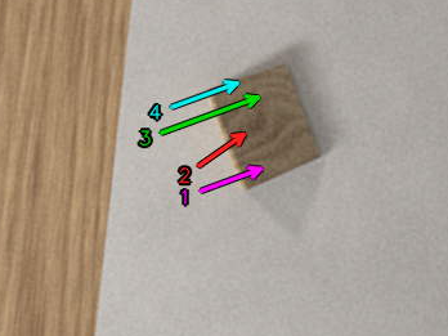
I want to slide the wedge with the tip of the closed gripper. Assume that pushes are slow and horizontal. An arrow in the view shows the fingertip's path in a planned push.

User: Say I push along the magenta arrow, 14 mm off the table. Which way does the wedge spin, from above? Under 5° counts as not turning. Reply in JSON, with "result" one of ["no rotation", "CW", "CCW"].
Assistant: {"result": "CCW"}

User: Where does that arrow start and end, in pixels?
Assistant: From (201, 190) to (260, 169)
